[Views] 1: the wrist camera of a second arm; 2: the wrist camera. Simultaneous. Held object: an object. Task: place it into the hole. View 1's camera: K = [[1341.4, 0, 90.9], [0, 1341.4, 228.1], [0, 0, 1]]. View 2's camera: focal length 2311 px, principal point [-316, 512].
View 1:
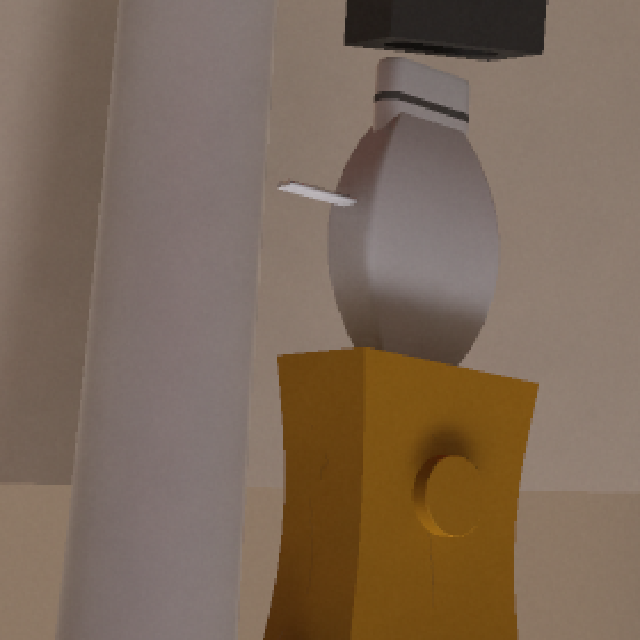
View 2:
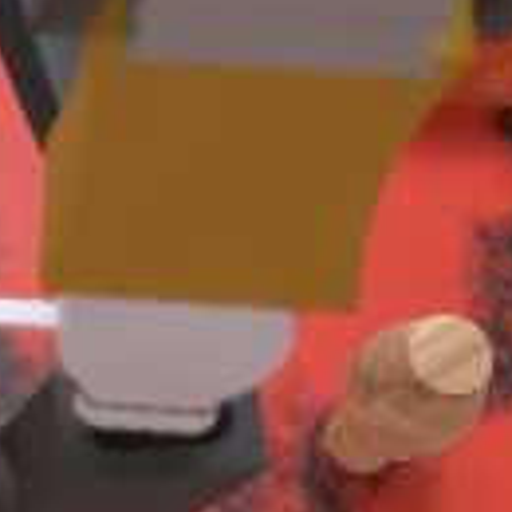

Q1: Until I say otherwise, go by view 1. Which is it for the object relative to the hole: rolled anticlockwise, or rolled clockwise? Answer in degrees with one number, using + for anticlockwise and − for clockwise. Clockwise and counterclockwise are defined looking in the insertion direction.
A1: -11
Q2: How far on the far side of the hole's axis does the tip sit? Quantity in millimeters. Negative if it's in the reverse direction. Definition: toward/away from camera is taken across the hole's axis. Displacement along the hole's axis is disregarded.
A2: -1.4
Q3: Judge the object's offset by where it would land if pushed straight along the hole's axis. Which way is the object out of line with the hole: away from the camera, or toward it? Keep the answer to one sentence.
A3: It is out of line toward the camera.
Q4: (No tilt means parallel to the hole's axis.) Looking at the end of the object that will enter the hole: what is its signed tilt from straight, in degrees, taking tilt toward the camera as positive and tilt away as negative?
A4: -14°
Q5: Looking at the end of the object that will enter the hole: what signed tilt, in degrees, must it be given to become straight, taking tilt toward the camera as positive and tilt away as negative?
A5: 14°
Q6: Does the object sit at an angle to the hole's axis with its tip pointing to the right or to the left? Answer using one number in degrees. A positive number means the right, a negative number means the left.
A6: -1
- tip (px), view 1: [423, 72]
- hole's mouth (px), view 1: [442, 49]
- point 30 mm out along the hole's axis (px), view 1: [421, 330]
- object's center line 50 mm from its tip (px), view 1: [397, 557]
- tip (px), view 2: [144, 411]
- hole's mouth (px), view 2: [160, 421]
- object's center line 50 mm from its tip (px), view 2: [241, 83]
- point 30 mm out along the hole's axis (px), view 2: [273, 327]
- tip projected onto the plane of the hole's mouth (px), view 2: [135, 419]
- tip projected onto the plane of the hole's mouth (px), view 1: [425, 47]
